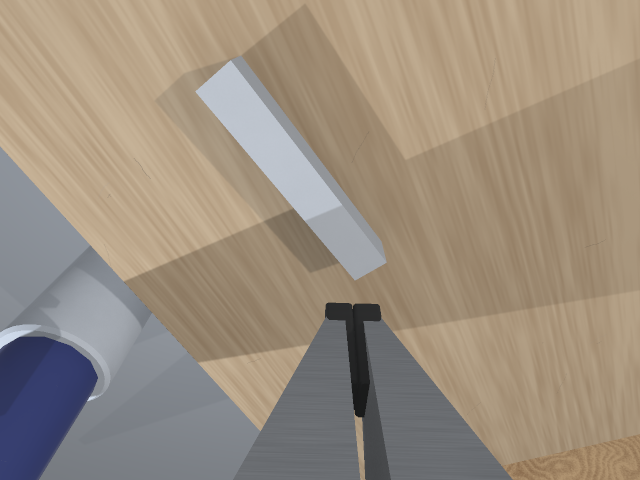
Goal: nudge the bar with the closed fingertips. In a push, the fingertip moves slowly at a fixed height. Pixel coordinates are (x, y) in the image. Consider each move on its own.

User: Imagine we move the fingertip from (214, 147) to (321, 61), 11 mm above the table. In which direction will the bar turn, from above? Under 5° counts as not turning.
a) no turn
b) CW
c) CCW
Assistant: b

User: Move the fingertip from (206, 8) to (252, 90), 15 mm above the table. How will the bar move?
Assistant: It slides along with almost no turn.

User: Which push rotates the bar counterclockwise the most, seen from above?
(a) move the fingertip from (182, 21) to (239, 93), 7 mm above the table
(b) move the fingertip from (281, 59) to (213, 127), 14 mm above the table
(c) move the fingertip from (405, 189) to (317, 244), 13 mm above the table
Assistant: (b)

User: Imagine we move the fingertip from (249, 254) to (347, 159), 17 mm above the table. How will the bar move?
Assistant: It slides, and turns counterclockwise by about 40° (seen from above).

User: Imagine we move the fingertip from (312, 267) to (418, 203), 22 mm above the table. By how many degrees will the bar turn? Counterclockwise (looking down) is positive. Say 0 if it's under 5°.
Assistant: 42

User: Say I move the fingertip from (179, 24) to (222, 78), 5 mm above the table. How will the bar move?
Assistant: It slides along with almost no turn.
